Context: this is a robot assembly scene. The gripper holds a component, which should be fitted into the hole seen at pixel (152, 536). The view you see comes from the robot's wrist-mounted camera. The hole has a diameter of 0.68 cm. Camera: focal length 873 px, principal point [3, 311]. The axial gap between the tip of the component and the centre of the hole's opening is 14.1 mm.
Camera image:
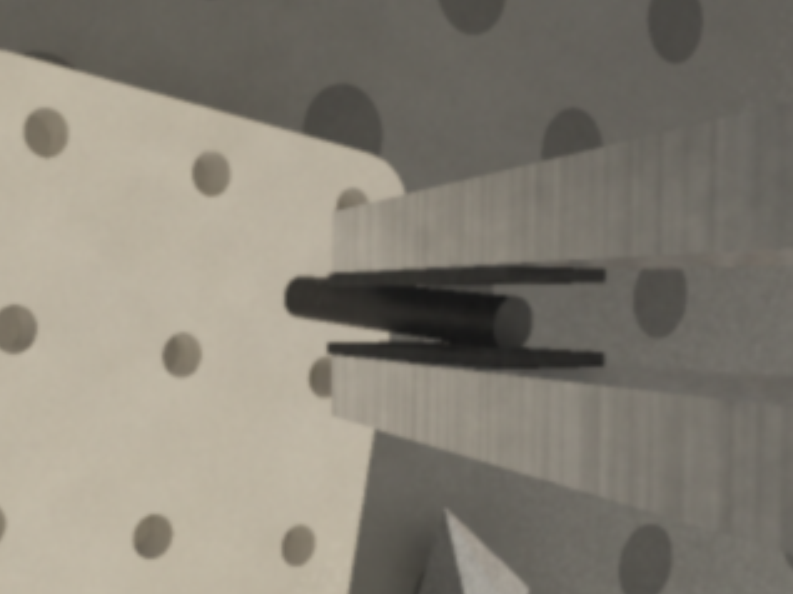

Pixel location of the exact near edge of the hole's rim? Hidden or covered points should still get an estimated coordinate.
[133, 532]
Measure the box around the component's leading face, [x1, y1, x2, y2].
[283, 275, 317, 317]
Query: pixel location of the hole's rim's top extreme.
[159, 514]
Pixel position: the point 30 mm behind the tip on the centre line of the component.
[502, 322]
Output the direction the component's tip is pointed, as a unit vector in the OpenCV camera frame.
[-0.39, -0.11, 0.91]
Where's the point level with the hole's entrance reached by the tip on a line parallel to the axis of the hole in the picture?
[237, 292]
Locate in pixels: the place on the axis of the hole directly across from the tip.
[208, 568]
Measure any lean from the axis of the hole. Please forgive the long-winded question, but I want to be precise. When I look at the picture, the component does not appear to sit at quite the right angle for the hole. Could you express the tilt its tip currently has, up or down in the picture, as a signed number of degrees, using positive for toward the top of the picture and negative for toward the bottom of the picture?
+2°
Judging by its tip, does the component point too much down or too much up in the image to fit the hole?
up
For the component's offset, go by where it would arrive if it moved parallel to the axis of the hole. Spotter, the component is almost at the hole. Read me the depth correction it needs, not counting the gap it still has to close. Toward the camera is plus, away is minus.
+3 mm
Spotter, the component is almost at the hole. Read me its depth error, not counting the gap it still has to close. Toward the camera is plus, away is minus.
-3 mm
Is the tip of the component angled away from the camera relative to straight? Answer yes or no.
no
